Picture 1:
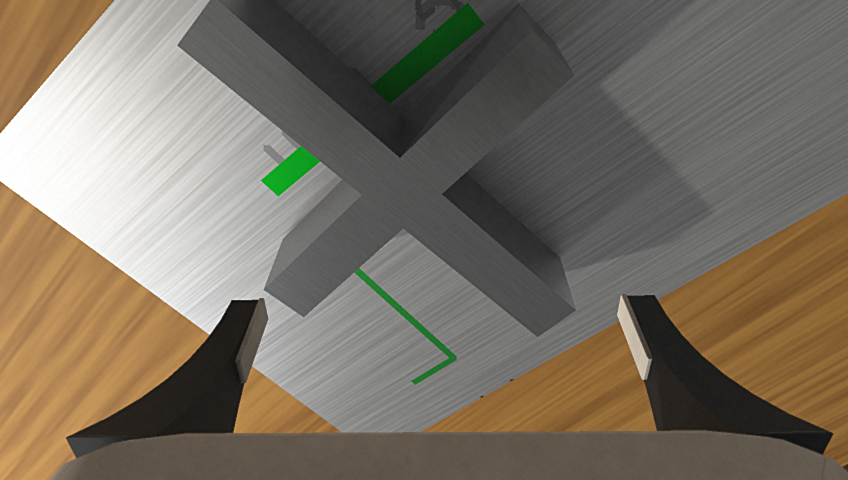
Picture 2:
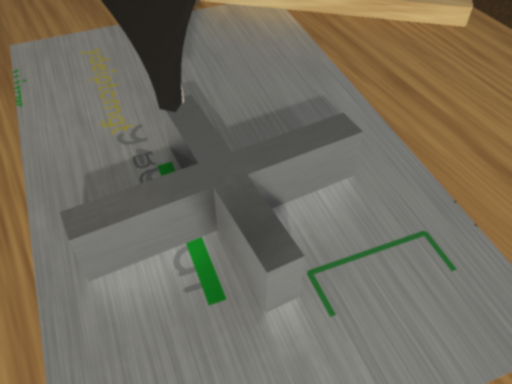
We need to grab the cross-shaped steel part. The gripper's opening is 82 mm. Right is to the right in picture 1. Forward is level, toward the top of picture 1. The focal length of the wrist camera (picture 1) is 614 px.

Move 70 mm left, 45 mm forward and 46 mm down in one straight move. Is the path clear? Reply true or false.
true

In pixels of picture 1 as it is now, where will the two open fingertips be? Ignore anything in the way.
(14, 58) and (328, 51)

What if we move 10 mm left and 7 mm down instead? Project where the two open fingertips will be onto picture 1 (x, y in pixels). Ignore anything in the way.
(231, 289) and (568, 285)

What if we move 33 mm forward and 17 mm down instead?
(263, 148) and (624, 142)

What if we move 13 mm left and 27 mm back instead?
(232, 390) and (550, 387)

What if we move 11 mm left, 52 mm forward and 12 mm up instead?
(141, 117) and (622, 107)
